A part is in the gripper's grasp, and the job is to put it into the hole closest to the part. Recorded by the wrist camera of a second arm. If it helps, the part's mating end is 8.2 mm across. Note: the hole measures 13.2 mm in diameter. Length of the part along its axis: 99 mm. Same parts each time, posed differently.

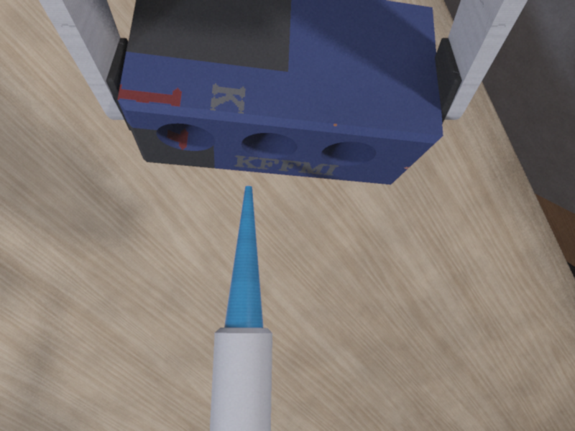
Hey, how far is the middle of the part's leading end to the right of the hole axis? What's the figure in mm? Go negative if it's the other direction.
-4.2
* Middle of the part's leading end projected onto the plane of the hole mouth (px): (251, 145)
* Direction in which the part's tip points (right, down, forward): [0.01, -0.97, 0.26]
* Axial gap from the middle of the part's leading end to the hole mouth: 10.4 mm

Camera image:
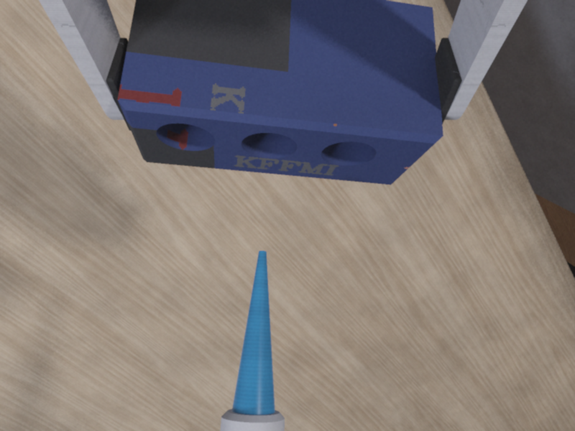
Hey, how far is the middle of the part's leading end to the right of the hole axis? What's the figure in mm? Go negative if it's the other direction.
-0.2
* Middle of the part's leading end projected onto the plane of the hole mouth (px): (268, 142)
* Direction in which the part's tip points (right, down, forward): [0.04, -0.95, 0.30]
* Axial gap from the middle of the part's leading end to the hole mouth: 25.8 mm

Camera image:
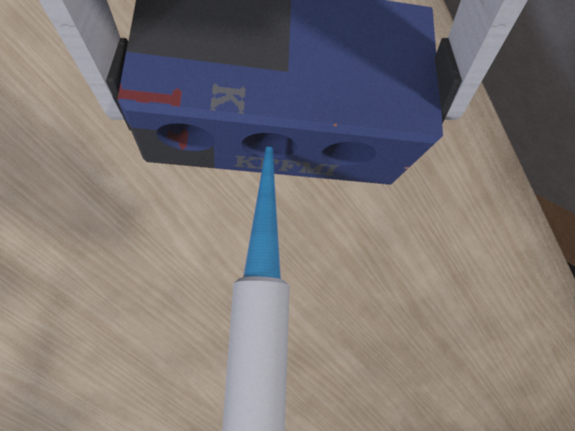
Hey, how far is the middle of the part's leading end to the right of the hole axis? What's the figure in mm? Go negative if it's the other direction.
0.0
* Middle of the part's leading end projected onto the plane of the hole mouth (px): (269, 146)
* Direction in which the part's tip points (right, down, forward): [0.04, -0.95, 0.30]
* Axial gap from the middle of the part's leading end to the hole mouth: 0.5 mm

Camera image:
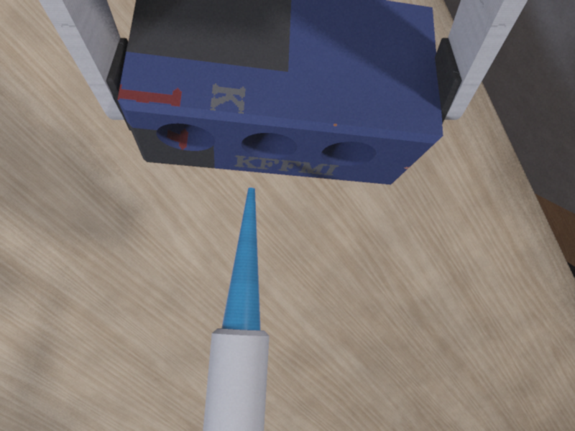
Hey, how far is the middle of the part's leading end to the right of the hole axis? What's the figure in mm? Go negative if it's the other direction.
-3.5
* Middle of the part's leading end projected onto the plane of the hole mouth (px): (254, 146)
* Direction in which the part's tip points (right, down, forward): [0.05, -0.97, 0.25]
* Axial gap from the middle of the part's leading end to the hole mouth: 10.8 mm
